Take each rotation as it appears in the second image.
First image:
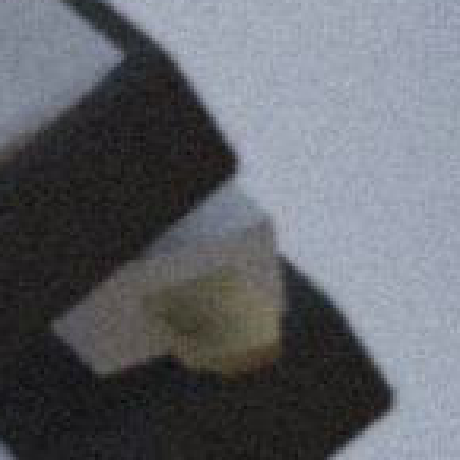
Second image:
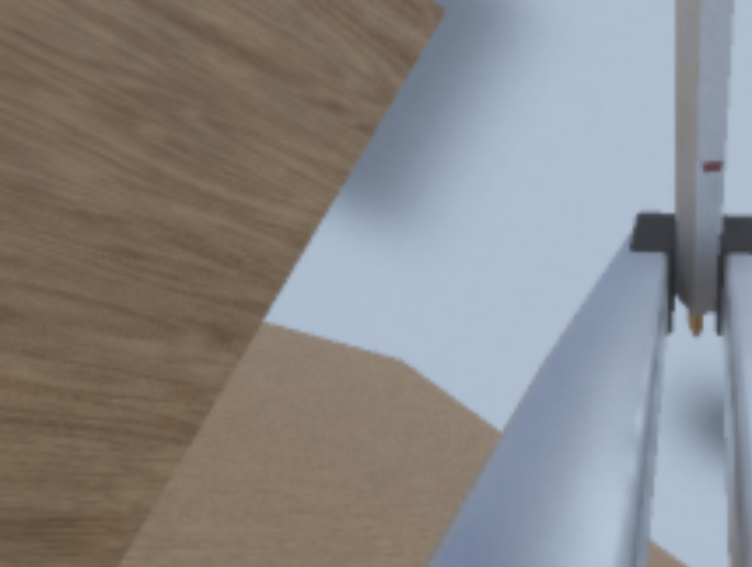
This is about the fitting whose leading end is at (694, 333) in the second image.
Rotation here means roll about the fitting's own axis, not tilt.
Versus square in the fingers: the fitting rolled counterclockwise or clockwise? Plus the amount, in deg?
Counterclockwise, 23°

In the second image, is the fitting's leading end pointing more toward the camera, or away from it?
Away

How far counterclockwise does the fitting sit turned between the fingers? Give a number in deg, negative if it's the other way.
23
